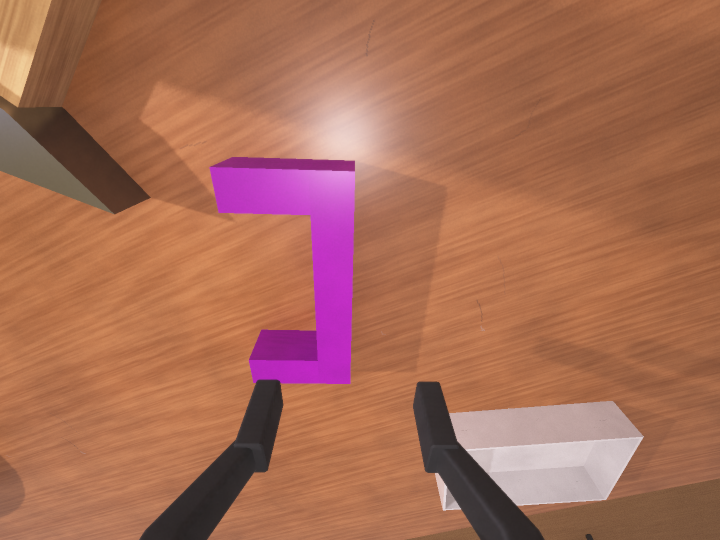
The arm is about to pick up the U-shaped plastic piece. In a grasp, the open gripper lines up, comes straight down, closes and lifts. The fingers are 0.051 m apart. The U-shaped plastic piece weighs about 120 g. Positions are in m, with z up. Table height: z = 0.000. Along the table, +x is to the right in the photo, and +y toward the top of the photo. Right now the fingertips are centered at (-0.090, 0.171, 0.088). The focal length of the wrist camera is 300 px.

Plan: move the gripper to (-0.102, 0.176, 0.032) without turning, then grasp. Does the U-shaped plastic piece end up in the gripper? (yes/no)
no

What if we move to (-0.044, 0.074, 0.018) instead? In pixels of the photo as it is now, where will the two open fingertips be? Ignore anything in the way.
(380, 400) and (448, 401)

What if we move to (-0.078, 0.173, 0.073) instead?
(318, 357) and (437, 359)

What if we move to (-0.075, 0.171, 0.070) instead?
(325, 357) and (441, 359)

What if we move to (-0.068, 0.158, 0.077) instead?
(342, 389) and (457, 390)

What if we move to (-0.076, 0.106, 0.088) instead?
(328, 481) and (432, 482)

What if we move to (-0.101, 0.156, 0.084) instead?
(263, 408) and (385, 409)

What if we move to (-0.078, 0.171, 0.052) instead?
(322, 330) and (425, 332)
